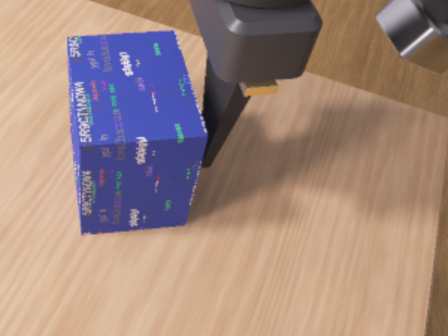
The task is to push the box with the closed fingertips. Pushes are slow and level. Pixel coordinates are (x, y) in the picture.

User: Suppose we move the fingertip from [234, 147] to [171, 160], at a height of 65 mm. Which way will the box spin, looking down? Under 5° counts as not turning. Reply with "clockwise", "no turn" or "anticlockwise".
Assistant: clockwise
